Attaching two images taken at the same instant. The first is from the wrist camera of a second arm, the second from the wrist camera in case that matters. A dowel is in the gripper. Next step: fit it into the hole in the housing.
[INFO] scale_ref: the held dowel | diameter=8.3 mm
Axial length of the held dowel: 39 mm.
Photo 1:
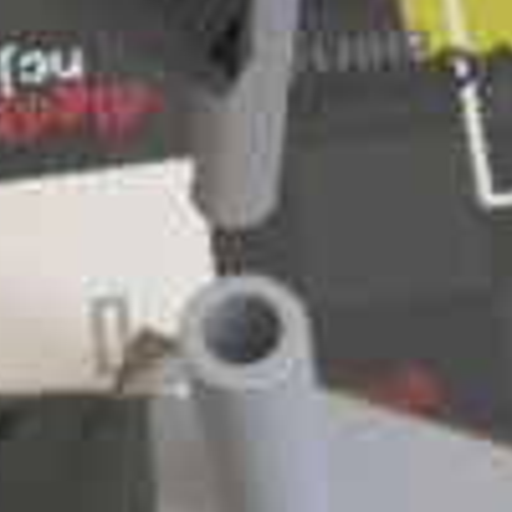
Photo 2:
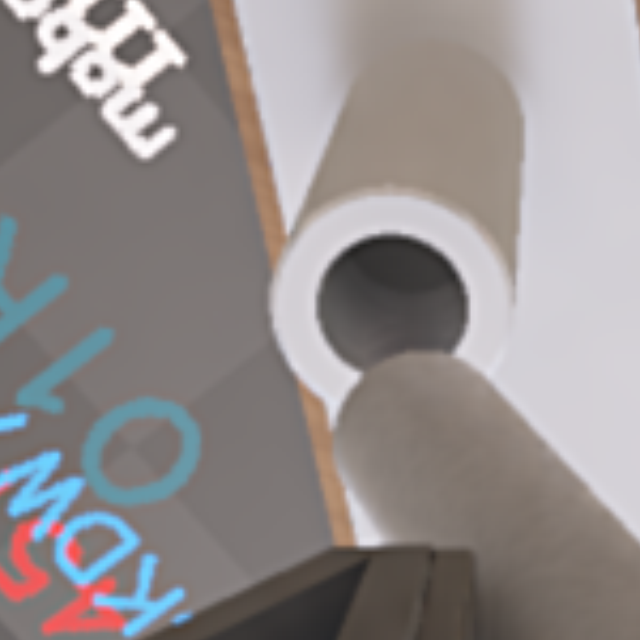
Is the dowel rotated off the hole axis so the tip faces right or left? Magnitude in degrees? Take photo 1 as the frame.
11° left

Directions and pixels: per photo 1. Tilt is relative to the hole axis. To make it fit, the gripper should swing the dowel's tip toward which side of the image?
Right

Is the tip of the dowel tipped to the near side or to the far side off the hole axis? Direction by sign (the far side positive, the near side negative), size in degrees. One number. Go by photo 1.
-13

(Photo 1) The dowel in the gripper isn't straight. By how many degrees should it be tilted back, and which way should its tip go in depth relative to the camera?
13°, tip away from the camera

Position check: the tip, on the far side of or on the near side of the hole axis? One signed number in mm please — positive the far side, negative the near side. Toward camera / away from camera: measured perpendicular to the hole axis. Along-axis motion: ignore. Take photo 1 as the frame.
2.4

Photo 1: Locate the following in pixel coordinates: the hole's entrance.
(242, 329)

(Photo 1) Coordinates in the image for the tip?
(232, 196)

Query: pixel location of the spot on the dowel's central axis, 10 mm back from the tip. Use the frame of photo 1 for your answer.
(239, 122)

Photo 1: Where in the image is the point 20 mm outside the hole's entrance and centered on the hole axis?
(225, 236)

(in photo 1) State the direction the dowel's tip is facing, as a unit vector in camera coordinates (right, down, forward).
[-0.15, 0.66, 0.74]

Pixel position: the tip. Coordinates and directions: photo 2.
(419, 436)

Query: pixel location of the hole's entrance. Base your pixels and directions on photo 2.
(392, 307)

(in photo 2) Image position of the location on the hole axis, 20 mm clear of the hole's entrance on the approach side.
(365, 425)

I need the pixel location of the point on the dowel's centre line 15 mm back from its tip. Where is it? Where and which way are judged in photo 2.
(509, 550)

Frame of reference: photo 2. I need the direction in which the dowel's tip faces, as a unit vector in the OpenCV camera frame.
[-0.32, -0.34, 0.88]

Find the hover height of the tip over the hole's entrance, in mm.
23.2

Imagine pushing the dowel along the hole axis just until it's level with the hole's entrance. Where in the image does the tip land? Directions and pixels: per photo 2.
(442, 298)

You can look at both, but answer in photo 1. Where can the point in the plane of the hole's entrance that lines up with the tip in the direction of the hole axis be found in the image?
(251, 306)

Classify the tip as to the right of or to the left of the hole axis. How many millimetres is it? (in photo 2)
2.6 mm right

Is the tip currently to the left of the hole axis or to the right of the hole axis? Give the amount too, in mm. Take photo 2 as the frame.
2.6 mm right
